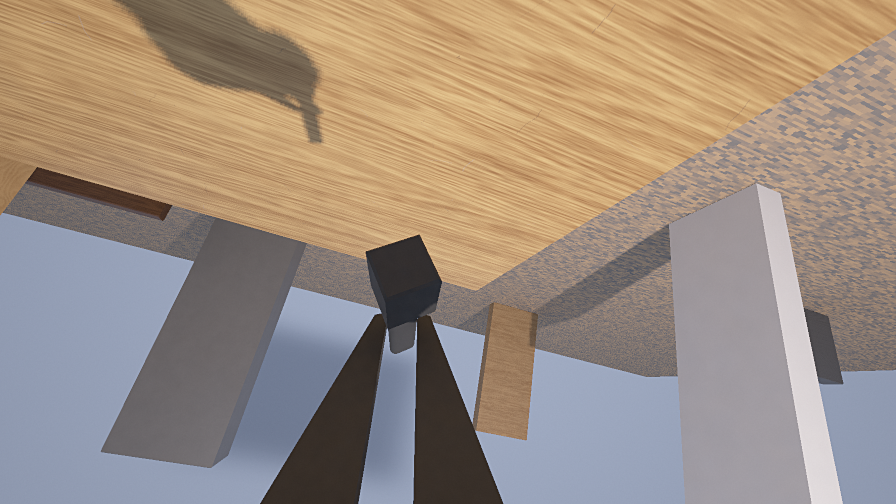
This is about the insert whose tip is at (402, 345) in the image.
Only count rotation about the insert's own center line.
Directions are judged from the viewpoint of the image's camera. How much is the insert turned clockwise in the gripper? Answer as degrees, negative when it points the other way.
-24
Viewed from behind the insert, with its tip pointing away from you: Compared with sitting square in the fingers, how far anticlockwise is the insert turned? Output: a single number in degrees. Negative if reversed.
24
